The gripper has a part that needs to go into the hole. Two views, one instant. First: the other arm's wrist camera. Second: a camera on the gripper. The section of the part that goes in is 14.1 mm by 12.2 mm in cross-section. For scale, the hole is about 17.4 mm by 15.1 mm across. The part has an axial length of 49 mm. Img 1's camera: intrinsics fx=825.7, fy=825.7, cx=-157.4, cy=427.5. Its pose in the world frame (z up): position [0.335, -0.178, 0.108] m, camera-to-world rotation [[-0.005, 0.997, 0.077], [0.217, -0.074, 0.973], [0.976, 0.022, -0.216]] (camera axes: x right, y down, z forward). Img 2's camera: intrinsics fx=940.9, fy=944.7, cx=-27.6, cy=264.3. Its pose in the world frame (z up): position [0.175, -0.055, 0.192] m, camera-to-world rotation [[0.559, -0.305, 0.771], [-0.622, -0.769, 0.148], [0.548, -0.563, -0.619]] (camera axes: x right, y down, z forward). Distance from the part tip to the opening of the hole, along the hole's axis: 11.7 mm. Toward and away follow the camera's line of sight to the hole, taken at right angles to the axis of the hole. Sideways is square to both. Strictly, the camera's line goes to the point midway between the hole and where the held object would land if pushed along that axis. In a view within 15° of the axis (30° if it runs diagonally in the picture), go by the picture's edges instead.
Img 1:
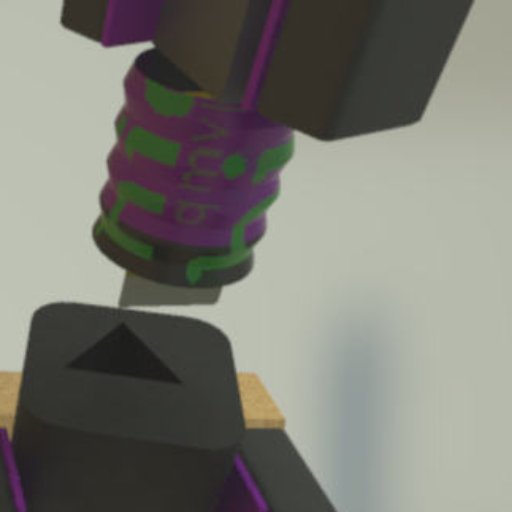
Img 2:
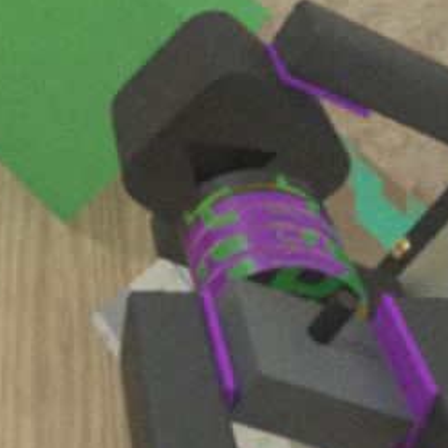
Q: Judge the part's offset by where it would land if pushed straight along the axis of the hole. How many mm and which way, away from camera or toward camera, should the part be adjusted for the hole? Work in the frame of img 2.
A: 1.2 mm away from the camera.

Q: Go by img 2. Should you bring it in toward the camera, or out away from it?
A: Out away from it

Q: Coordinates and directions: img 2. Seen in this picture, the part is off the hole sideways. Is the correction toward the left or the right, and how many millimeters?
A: Toward the left, 1.9 mm

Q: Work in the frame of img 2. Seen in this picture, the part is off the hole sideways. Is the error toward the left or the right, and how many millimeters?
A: Toward the right, 1.9 mm

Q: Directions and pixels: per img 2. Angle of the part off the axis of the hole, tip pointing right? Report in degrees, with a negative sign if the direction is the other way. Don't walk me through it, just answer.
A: 0.0

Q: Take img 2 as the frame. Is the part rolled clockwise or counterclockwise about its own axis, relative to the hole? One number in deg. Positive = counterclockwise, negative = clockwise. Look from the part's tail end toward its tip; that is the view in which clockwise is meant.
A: 16.8

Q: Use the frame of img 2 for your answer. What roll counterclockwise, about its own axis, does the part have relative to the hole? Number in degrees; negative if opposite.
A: 16.8
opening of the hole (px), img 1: [123, 357]
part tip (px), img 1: [157, 291]
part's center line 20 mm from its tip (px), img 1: [195, 155]
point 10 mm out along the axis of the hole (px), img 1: [138, 300]
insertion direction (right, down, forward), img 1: [0.00, 0.76, 0.65]
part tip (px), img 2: [244, 199]
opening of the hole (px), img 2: [222, 170]
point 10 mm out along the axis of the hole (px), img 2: [233, 202]
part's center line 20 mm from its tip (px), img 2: [270, 275]
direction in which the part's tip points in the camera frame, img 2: [0.03, -0.62, 0.78]
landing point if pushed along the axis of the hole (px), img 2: [231, 161]
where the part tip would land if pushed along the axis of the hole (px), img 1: [138, 358]
